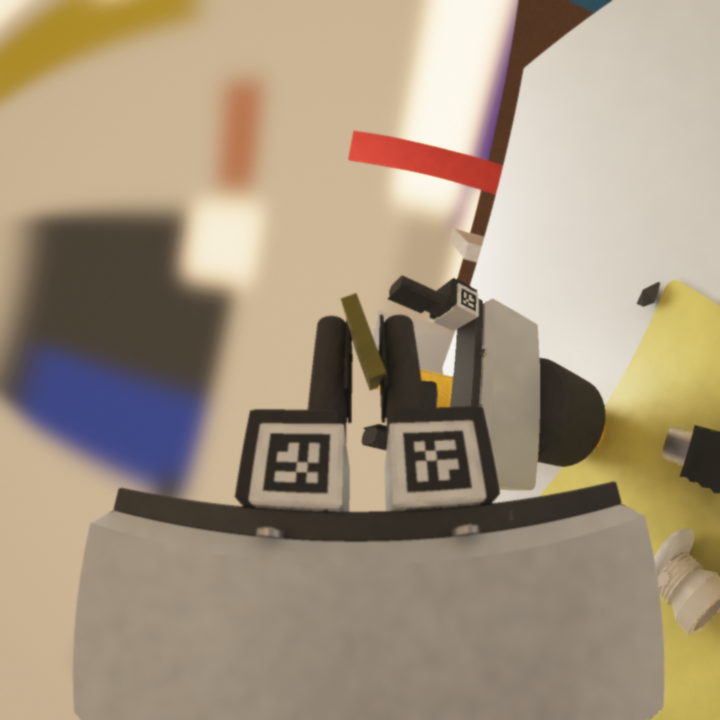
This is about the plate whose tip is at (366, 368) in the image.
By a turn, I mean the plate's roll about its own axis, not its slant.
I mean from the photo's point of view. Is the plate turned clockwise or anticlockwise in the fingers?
anticlockwise

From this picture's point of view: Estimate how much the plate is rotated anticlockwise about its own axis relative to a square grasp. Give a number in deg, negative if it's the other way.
19
